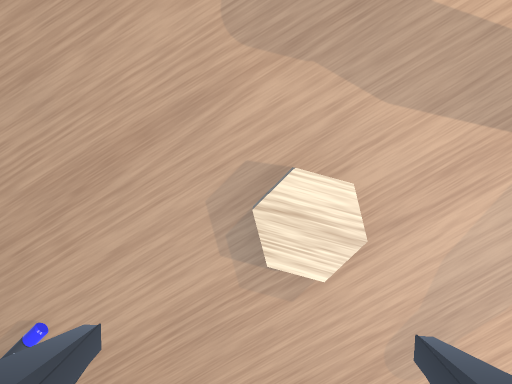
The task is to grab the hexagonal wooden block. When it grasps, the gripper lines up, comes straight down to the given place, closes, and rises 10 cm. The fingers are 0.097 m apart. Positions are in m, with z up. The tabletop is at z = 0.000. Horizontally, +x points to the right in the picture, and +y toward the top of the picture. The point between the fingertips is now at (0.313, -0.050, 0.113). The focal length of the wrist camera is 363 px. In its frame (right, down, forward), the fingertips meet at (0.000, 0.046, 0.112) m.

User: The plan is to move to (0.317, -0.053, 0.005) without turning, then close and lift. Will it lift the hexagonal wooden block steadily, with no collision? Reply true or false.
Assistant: false
